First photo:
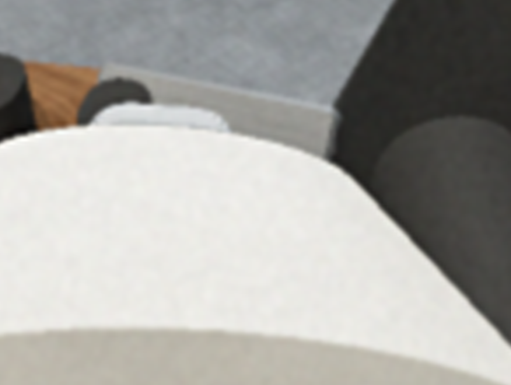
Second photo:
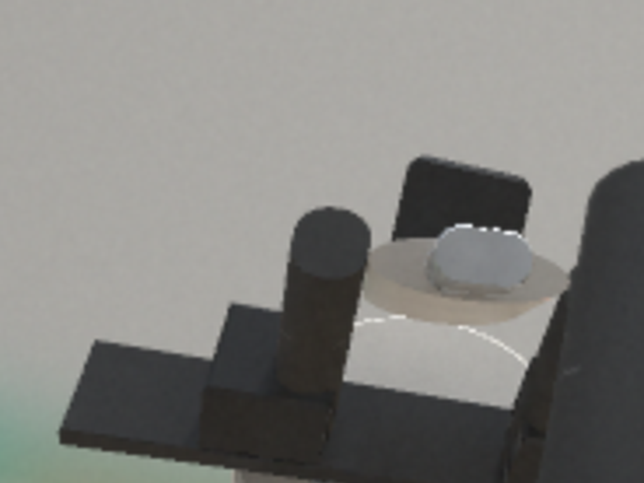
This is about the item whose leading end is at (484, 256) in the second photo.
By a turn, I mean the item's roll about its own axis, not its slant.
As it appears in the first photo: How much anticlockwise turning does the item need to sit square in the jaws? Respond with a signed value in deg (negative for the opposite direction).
+4
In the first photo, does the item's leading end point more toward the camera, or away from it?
away
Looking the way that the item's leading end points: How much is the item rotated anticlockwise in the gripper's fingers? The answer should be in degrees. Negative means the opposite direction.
-4
